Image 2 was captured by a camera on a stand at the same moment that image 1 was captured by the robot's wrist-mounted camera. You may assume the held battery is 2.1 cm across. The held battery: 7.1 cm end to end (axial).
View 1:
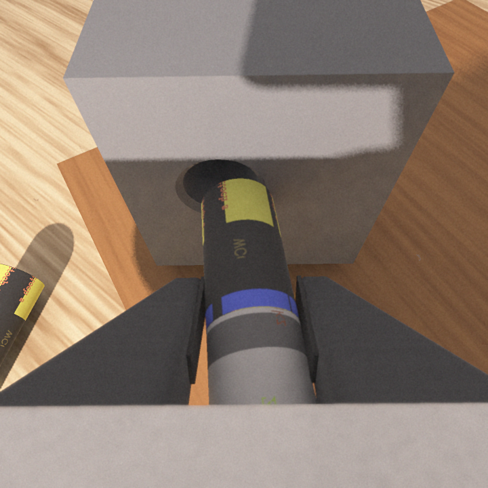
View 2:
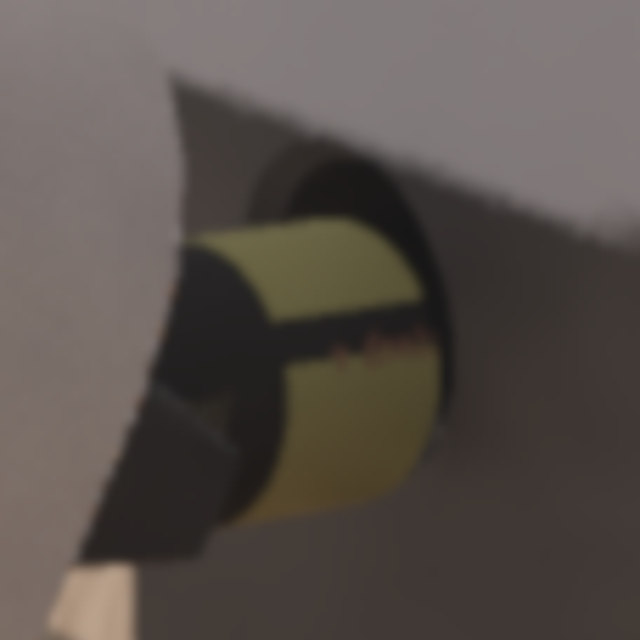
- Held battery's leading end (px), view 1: (237, 205)
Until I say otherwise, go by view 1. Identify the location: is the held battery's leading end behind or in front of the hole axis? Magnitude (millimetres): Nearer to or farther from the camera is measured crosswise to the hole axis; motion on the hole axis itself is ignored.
Behind, 1 mm
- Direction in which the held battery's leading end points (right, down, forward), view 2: [0.68, -0.01, 0.74]
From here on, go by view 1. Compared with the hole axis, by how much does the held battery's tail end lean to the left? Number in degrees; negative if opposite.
-5
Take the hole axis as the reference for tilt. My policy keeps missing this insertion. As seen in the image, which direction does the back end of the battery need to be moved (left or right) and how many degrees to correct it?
Left, 5 degrees
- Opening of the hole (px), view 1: (221, 191)
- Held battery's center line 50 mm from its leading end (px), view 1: (259, 377)
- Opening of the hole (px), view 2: (346, 310)
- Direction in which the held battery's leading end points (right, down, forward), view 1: [-0.11, -0.77, 0.63]
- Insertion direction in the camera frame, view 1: [-0.01, -0.86, 0.51]
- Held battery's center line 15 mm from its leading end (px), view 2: (194, 384)
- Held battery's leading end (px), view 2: (343, 361)
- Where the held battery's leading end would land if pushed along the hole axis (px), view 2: (384, 348)
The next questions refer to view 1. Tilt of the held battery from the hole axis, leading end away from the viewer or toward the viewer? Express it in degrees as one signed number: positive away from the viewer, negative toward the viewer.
9
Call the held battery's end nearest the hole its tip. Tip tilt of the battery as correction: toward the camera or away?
As correction, the tip should be tilted 9° toward the camera.
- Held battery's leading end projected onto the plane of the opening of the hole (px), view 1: (237, 194)
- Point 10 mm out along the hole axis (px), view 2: (239, 341)
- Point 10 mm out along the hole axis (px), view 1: (220, 219)
